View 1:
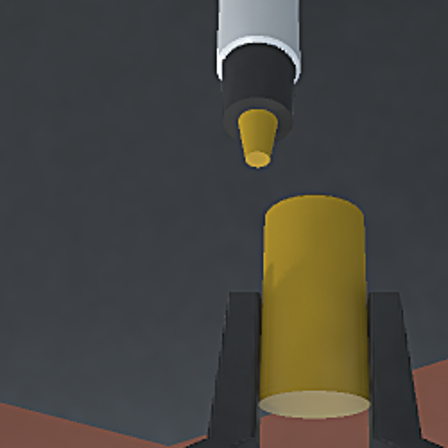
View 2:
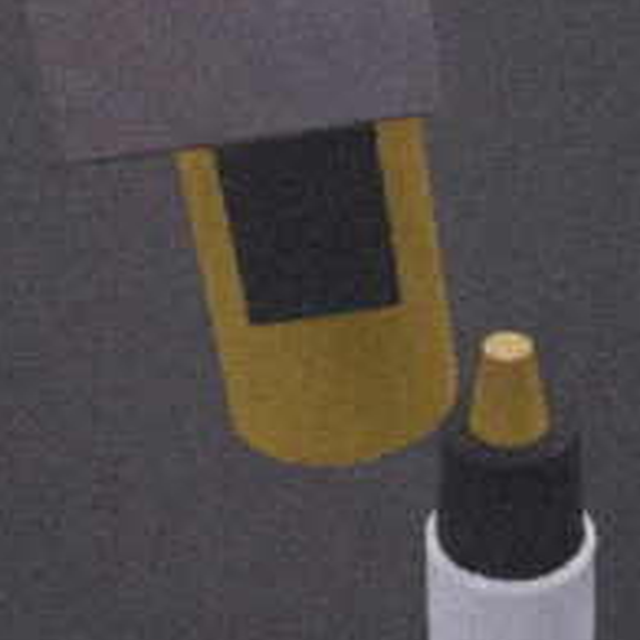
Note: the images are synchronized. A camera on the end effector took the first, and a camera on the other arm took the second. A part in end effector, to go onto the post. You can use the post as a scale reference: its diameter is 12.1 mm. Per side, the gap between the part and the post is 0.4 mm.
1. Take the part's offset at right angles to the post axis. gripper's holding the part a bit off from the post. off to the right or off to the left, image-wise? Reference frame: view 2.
to the left
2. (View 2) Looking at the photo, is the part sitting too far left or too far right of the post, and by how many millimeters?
Too far left, 12.2 mm
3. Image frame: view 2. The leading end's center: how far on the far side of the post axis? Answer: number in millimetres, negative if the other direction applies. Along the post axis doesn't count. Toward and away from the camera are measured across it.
-9.2
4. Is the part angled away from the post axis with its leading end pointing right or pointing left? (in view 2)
right
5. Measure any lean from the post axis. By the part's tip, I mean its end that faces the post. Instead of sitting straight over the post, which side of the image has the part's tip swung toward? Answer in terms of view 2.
Right
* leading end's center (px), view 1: (314, 219)
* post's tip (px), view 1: (257, 159)
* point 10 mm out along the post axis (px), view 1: (257, 214)
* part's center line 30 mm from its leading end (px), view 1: (314, 398)
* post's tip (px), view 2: (508, 346)
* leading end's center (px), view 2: (344, 398)
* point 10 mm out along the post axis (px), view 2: (506, 235)
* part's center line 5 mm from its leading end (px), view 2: (334, 340)
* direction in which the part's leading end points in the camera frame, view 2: [0.15, 0.88, 0.45]
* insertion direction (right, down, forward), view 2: [0.06, 0.87, 0.48]
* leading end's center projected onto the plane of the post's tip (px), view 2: (346, 424)
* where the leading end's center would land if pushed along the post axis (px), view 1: (313, 207)
